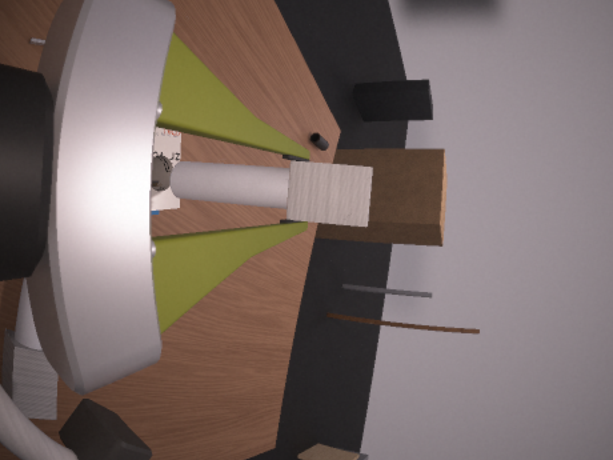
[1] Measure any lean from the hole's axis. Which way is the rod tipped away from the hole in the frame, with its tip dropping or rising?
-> rising
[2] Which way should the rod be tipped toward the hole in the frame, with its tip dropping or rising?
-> dropping
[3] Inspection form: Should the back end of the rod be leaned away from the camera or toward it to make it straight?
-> The back end should be leaned 17° toward the camera.
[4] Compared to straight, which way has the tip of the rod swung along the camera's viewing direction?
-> Toward the camera
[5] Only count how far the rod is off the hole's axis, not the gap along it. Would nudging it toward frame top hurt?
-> No
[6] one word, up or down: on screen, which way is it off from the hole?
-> down
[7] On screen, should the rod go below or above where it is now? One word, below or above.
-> above
